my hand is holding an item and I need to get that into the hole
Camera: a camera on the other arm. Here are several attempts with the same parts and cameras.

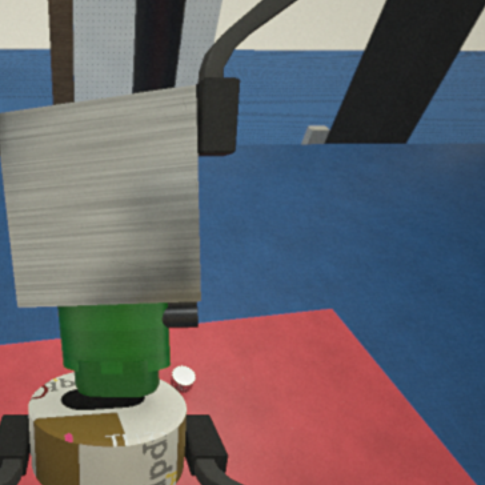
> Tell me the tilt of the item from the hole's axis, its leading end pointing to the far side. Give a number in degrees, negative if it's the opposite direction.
-1
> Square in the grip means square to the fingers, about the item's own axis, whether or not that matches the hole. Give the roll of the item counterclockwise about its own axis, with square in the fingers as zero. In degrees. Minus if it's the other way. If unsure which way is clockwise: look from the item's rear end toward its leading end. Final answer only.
-18
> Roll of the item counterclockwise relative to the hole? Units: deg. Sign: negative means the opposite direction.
-18
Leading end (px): (117, 386)
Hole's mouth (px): (102, 397)

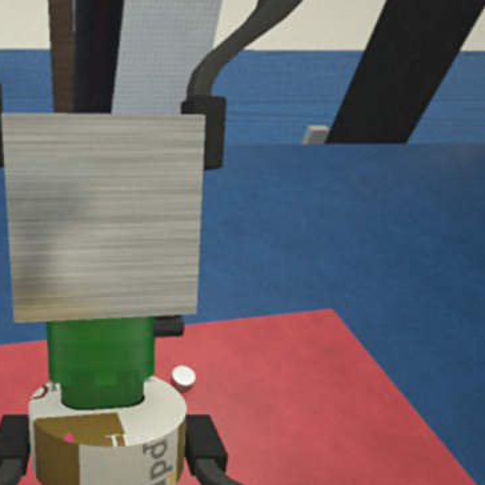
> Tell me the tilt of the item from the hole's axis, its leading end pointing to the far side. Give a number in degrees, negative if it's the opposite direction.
0
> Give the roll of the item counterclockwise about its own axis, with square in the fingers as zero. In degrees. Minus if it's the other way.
-9
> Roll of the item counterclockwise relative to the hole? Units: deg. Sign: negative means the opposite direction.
0
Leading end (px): (102, 396)
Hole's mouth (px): (102, 397)

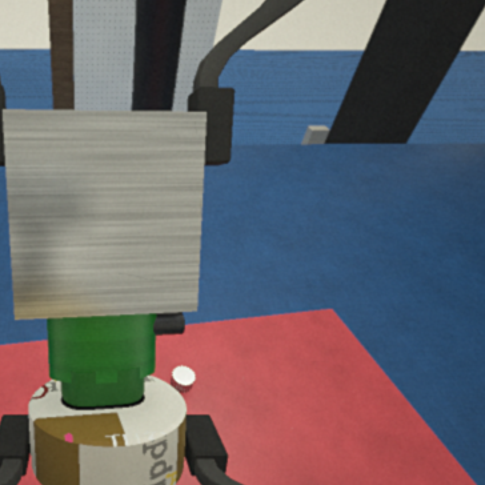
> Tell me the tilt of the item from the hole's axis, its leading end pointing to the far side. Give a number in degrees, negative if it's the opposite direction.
0
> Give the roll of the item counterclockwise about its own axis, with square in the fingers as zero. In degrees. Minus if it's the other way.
0
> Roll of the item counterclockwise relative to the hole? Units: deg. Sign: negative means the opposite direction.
0
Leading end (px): (102, 394)
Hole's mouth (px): (102, 397)

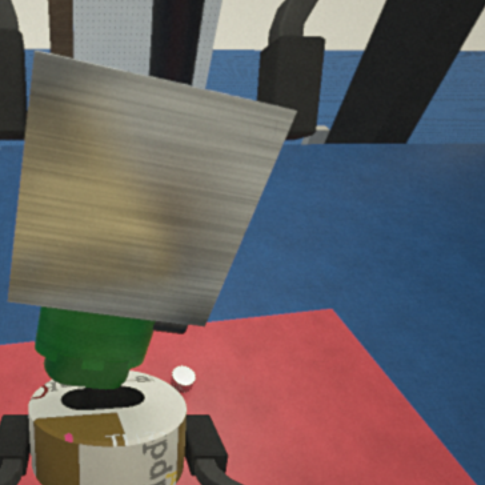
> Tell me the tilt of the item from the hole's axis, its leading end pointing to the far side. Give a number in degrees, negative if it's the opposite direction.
18
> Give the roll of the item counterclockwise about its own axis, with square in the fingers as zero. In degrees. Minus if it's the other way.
-2
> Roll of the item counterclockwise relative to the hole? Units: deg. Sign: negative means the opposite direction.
-1
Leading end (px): (85, 371)
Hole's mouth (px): (102, 397)

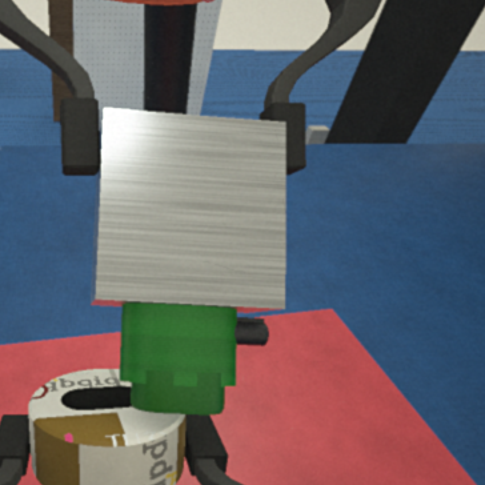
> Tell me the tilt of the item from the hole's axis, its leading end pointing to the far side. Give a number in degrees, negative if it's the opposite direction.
-18
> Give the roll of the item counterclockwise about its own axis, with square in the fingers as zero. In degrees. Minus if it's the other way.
-3
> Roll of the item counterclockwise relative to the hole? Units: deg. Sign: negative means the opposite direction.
-4
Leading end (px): (176, 409)
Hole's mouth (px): (102, 397)

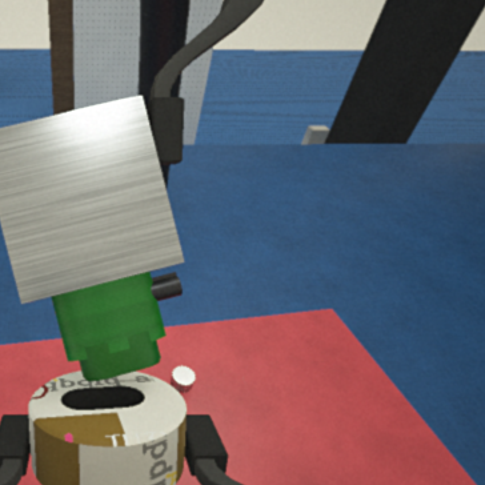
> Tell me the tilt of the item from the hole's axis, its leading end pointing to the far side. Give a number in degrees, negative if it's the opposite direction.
-12
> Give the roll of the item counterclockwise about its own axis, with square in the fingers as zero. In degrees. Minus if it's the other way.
-1
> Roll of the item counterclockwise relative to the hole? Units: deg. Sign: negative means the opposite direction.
-2
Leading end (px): (122, 370)
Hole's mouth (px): (102, 397)
